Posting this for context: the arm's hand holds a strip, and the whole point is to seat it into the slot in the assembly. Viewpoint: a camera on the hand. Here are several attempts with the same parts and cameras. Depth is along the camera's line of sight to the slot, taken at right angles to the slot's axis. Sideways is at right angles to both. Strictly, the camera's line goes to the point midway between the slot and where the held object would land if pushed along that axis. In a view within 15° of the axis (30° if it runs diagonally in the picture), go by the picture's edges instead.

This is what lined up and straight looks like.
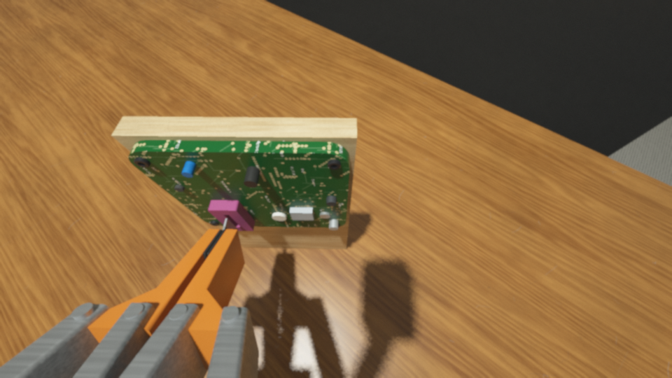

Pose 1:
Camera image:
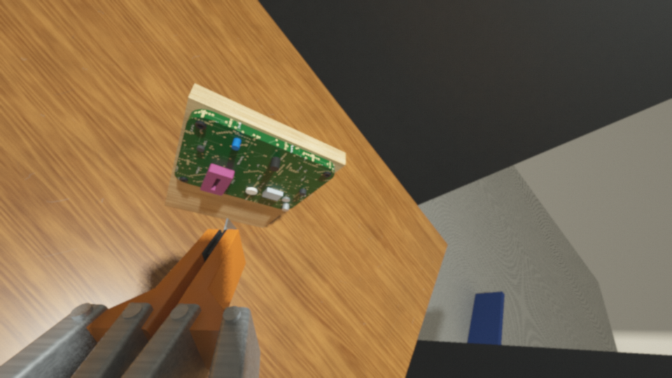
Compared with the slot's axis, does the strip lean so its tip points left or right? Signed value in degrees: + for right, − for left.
0.0
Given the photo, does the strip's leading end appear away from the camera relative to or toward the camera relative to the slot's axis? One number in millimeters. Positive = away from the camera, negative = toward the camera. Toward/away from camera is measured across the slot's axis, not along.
-20.8
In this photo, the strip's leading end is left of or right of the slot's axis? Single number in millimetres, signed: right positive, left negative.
12.8
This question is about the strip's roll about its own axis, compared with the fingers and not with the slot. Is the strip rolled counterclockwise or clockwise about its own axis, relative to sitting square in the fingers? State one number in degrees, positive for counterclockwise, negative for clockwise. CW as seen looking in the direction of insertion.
-4.4
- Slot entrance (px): [215, 184]
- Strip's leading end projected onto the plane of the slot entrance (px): [244, 173]

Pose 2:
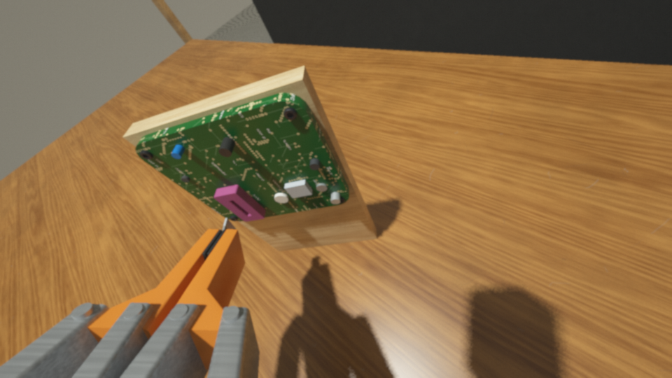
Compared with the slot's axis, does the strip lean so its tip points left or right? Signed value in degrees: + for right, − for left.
-1.6
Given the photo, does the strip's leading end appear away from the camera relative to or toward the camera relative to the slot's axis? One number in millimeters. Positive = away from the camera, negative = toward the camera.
-2.1
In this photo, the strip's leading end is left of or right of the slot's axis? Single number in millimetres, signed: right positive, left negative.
-2.0
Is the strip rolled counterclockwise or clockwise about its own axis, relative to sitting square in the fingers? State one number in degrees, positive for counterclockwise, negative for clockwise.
0.0
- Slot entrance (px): [240, 208]
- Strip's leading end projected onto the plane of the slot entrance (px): [237, 205]

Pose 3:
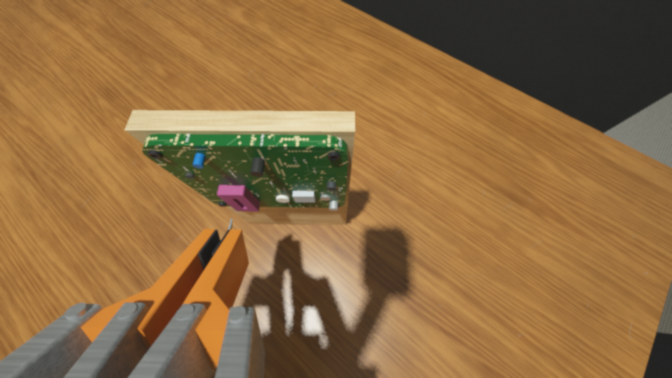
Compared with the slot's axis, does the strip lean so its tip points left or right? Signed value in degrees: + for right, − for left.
2.9
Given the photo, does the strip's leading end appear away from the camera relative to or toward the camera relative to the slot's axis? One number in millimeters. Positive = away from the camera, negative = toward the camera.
-5.0
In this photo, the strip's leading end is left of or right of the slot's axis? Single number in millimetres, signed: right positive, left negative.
-2.1
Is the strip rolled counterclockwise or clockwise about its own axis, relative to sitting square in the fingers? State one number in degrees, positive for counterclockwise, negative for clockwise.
-20.9
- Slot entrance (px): [239, 204]
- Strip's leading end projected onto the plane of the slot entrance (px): [235, 200]

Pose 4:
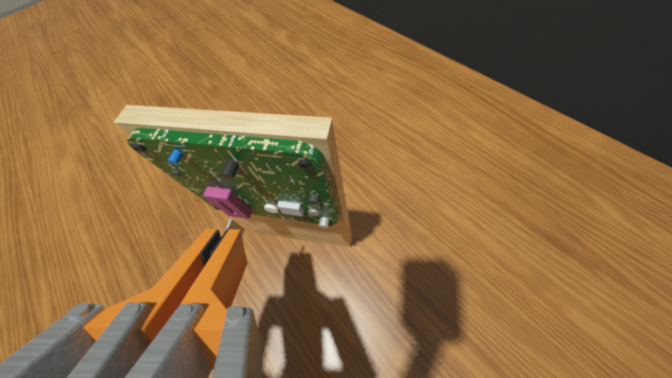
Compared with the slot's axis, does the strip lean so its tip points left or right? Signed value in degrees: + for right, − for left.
0.0
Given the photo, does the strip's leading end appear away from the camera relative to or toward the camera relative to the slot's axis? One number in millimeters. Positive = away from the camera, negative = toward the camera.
-8.0
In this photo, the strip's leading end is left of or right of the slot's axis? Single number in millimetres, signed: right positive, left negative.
7.1
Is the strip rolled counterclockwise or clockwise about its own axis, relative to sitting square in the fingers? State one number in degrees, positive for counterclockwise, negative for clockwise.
6.0
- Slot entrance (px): [228, 208]
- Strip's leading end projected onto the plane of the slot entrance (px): [243, 208]
